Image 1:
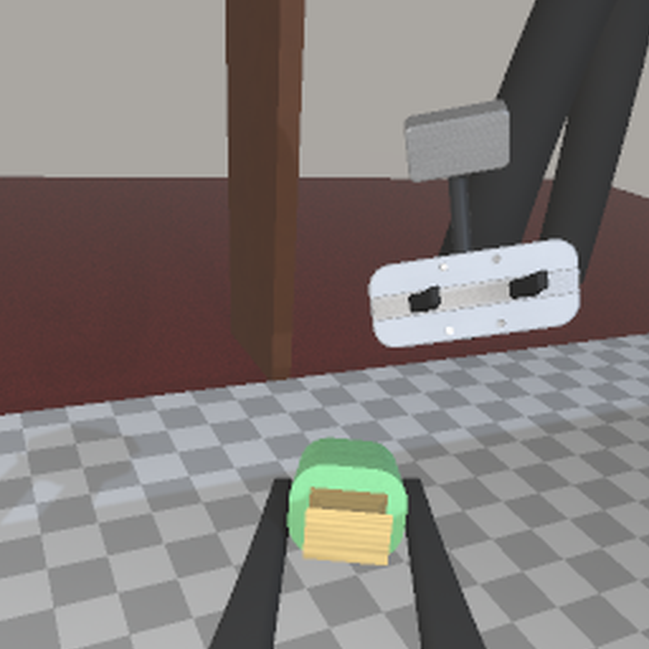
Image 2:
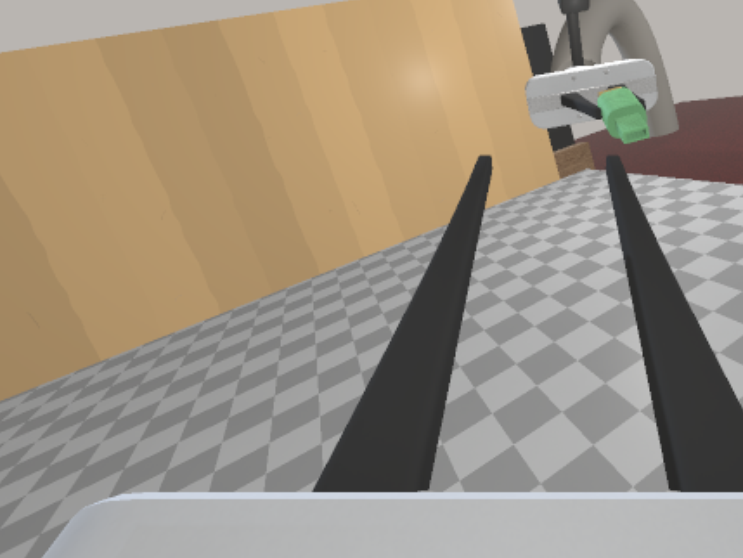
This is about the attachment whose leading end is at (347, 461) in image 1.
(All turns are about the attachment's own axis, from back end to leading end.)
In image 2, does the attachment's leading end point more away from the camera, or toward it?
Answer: toward
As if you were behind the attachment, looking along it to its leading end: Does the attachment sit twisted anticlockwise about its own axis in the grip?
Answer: no
